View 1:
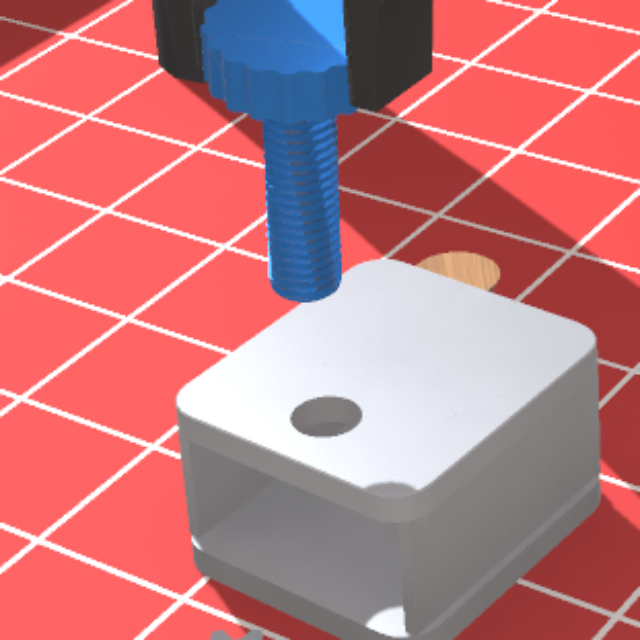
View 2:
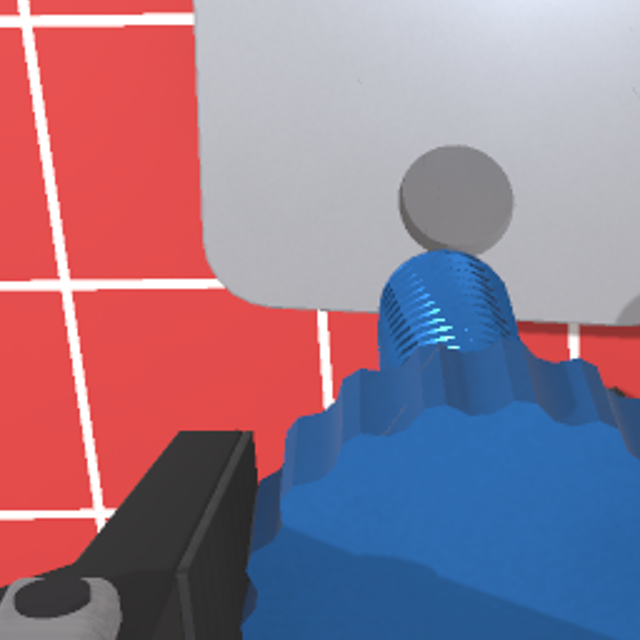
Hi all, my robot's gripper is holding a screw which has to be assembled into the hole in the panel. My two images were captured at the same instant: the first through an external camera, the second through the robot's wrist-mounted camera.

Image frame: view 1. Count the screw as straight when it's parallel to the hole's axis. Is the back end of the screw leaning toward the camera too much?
Yes
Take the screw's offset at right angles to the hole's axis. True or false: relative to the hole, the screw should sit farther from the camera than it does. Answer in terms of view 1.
True
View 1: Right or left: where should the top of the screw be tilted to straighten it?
left
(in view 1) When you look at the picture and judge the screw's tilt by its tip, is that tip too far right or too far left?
The tip is too far left.
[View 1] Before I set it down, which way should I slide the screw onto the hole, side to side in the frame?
Right
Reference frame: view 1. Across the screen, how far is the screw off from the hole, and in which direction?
2.1 mm to the left
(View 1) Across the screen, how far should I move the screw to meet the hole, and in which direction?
2.1 mm to the right
